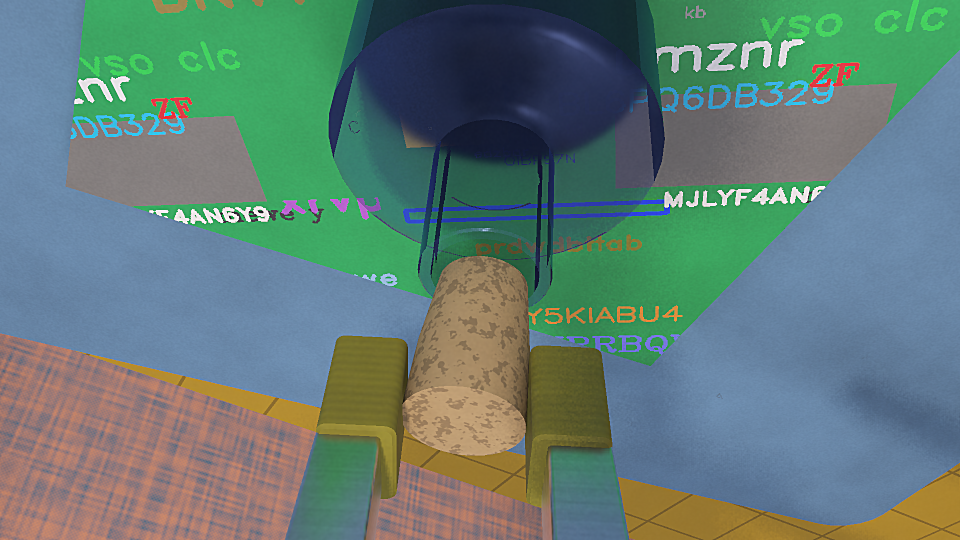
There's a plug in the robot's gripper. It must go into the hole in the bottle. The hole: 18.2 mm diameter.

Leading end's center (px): (483, 285)
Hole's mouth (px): (484, 276)
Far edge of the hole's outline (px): (482, 310)
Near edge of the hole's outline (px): (487, 239)
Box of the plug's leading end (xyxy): [439, 256, 527, 313]
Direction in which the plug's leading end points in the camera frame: [0.12, -0.75, 0.65]
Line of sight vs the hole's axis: 49 deg
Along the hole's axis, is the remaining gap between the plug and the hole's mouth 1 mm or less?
No
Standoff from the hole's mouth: 5 mm
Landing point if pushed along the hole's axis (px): (485, 264)
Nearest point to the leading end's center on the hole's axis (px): (483, 297)
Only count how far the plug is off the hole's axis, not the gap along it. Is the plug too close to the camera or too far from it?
Too close
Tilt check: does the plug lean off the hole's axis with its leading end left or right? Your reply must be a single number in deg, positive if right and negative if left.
3
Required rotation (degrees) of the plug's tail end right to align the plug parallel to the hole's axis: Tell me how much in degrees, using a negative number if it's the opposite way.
3
